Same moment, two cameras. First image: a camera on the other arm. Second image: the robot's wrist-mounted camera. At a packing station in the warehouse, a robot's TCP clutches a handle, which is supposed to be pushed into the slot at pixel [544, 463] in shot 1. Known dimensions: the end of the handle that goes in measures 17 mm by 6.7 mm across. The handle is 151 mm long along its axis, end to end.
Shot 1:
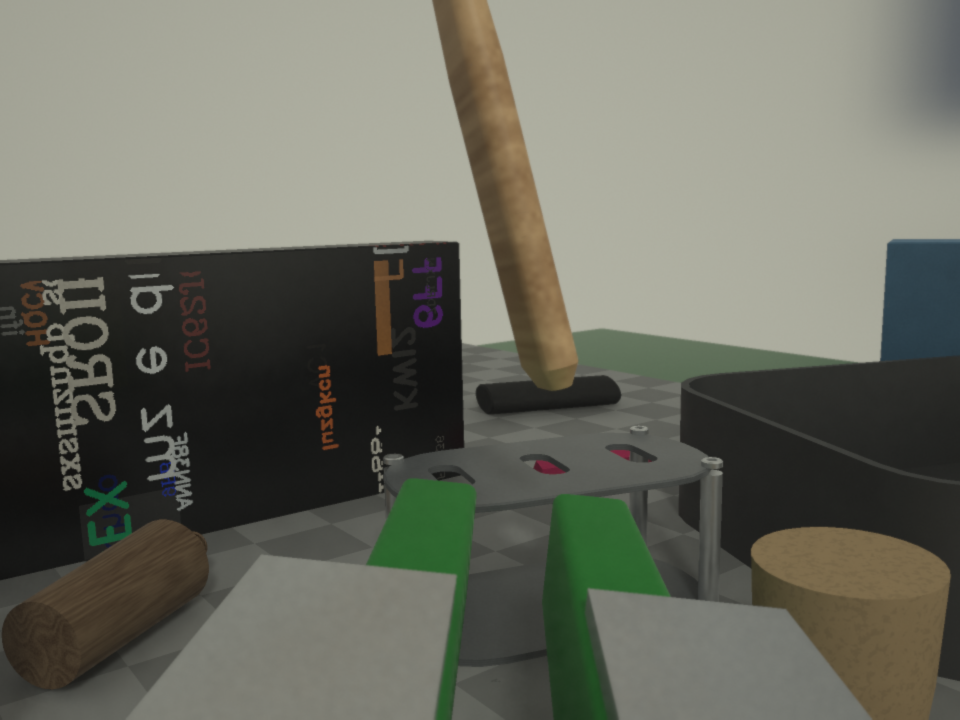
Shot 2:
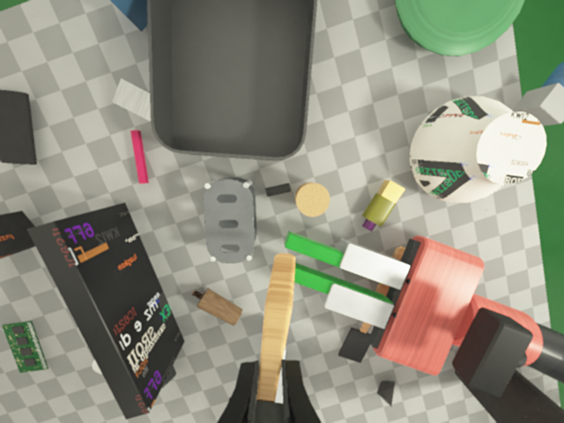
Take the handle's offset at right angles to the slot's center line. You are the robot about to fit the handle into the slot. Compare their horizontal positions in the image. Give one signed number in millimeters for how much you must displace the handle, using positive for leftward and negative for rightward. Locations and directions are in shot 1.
+2 mm
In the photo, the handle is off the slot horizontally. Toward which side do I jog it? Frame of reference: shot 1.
The left side
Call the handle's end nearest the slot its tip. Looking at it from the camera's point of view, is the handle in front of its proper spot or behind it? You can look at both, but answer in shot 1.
front
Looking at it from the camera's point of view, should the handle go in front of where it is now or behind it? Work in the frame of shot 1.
behind
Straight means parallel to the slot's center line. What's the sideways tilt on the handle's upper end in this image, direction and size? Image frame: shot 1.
Left, 13°
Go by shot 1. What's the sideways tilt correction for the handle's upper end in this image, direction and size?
Right, 13°
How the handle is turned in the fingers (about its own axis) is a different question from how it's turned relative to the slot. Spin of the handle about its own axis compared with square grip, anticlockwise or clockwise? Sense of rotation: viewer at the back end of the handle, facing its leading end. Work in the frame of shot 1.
Clockwise
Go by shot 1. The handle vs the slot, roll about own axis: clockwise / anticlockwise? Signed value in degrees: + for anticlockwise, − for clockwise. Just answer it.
-4
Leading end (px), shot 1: (554, 385)
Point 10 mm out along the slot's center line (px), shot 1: (543, 423)
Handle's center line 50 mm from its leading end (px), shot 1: (483, 101)
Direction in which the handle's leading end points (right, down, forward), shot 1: [0.25, 0.96, 0.13]
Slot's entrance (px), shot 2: (228, 224)
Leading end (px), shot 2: (285, 255)
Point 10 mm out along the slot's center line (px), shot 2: (226, 226)
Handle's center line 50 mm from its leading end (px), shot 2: (279, 298)
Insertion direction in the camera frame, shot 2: [-0.03, -0.19, 0.98]
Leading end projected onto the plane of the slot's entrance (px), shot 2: (283, 243)
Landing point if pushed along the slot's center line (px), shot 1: (555, 549)
